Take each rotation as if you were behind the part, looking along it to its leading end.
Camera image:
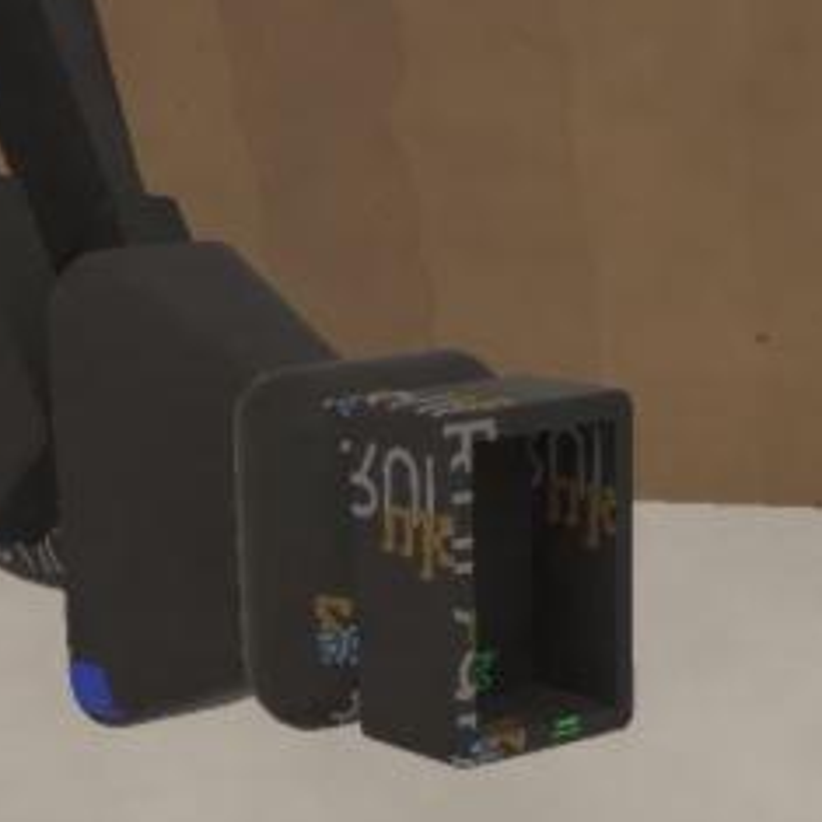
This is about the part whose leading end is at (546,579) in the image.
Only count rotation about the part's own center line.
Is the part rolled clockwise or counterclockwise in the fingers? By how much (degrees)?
Clockwise, 10°
